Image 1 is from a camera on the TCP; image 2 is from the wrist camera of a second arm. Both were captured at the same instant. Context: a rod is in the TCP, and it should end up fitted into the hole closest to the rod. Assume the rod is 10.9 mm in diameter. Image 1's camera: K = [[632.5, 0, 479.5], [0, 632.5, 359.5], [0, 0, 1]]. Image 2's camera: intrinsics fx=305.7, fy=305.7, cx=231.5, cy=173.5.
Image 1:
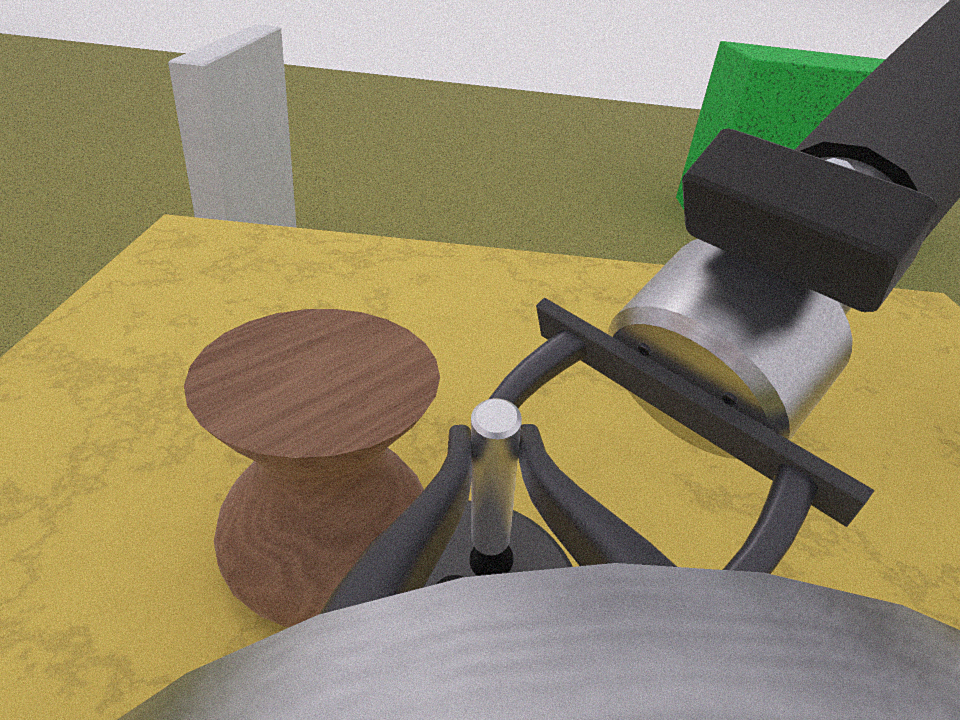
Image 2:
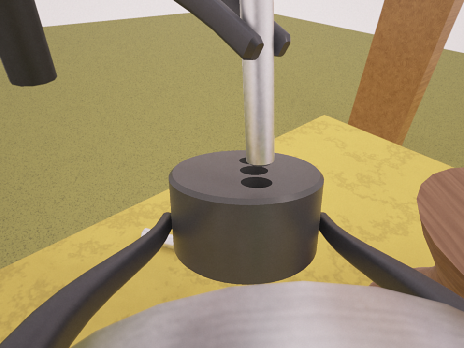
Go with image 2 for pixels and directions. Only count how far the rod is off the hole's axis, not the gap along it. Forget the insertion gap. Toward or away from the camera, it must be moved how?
Away from the camera
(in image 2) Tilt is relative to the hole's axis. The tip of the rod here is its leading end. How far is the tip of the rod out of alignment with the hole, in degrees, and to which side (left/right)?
3 degrees, right
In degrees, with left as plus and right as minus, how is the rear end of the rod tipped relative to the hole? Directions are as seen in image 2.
+3°
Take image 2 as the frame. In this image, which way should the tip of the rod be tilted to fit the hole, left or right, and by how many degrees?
Left, 3 degrees
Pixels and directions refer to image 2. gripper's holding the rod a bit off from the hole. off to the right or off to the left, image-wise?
to the right
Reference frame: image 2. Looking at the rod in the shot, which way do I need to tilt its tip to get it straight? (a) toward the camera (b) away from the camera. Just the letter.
a
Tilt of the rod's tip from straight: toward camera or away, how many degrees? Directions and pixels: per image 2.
Away, 4°
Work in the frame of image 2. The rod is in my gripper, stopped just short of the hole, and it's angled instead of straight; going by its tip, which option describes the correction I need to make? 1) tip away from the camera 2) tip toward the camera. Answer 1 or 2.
2
